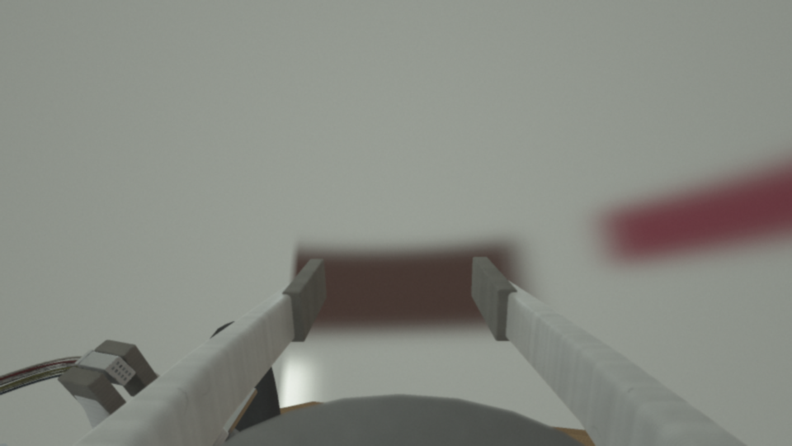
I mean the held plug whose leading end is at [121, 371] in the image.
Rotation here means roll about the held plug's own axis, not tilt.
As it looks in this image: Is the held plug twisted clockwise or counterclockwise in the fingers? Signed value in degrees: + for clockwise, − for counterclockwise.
-6.1
